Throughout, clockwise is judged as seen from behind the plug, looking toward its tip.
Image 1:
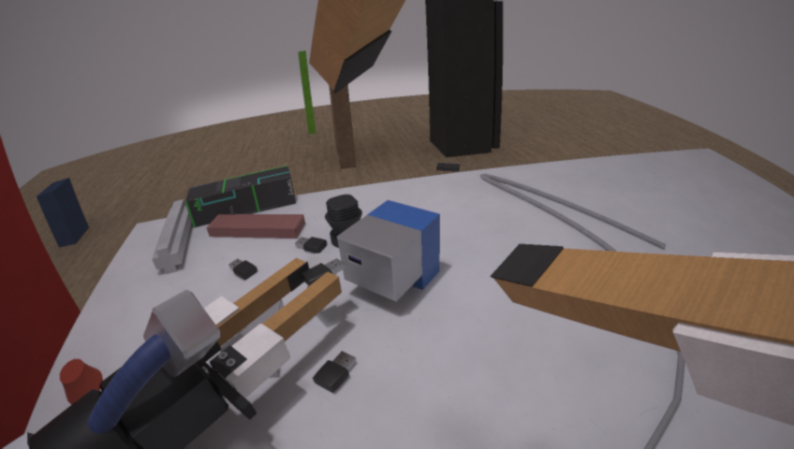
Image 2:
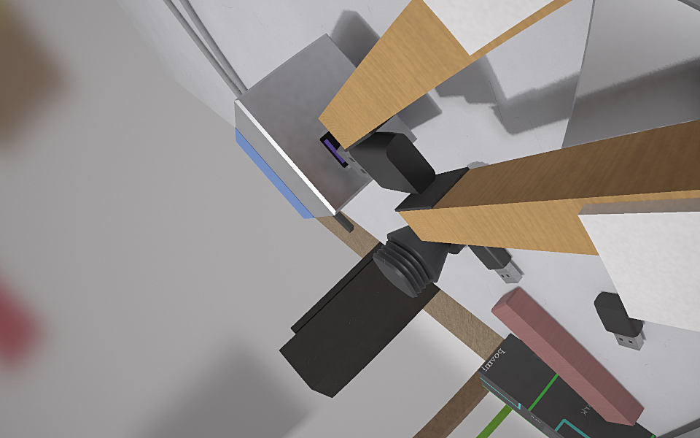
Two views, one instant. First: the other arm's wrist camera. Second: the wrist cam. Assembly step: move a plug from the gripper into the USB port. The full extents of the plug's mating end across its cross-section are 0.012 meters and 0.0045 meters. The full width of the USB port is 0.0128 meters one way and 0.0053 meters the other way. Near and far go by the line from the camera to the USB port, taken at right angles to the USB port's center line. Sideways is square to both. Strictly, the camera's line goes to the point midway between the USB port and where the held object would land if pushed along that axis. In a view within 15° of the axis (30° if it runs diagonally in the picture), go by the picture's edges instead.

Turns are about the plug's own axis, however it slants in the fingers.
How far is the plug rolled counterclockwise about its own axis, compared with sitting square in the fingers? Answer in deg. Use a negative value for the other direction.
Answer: 10
